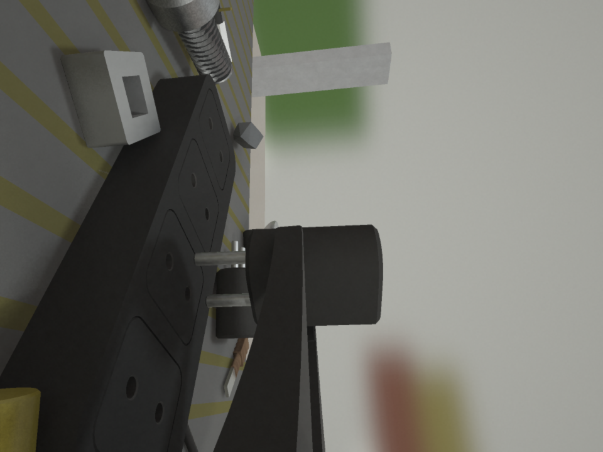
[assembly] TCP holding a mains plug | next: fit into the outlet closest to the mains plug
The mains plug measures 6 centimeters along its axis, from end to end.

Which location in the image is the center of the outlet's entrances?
(179, 278)

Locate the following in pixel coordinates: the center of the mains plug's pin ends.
(201, 280)

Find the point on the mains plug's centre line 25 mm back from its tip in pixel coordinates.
(273, 278)

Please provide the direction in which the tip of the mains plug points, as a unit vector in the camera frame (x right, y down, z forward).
[-1.00, 0.04, 0.06]

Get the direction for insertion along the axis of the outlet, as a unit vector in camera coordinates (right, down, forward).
[-0.99, 0.07, 0.09]

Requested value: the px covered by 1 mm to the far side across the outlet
1.2

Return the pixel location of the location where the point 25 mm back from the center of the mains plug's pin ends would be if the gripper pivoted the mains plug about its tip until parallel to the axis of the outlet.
(272, 276)

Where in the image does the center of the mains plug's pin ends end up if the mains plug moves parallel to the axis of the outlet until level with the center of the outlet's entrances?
(181, 282)

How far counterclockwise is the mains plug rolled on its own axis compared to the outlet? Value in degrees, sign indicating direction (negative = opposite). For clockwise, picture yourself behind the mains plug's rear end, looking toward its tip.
-13.2

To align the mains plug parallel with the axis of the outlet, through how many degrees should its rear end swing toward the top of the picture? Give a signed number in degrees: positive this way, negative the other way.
1.4

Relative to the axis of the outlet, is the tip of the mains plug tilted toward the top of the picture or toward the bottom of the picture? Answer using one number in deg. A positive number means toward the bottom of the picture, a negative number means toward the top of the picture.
-1.4

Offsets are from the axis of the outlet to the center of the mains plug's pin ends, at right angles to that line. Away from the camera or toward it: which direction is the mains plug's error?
Away from the camera.

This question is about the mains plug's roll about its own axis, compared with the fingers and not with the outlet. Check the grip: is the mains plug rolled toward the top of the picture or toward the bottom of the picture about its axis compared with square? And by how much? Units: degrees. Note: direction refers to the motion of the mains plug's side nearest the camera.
13.2° up
